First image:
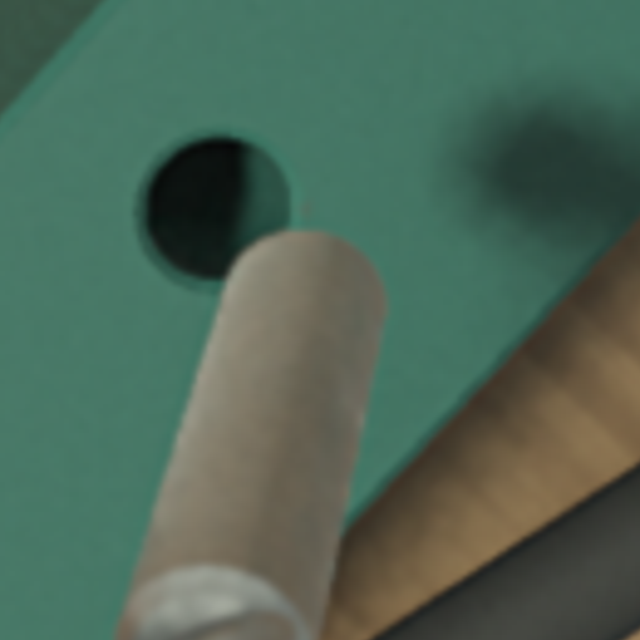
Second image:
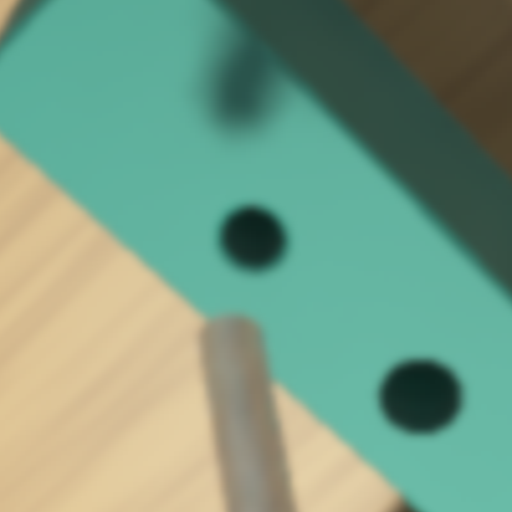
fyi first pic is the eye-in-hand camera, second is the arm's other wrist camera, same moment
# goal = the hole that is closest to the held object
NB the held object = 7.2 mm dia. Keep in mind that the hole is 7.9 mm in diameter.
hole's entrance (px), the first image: (219, 210)
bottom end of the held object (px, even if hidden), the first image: (306, 298)
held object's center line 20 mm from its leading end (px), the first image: (257, 487)
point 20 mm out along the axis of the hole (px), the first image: (282, 287)
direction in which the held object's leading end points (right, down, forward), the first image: [0.27, -0.43, 0.86]
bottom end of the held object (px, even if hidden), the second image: (229, 335)
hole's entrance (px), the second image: (252, 239)
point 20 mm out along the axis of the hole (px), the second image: (242, 309)
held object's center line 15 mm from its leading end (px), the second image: (246, 431)
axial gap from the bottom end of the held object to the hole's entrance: 2.68 cm
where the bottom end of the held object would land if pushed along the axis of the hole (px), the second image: (244, 239)
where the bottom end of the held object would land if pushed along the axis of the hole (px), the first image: (218, 193)

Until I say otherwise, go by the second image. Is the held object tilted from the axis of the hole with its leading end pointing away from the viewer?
no

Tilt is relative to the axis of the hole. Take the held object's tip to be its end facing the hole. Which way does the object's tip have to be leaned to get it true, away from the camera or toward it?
Away

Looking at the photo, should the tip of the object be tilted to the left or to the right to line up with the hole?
To the right.

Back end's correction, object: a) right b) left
b

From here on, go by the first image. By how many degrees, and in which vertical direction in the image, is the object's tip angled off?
11° up
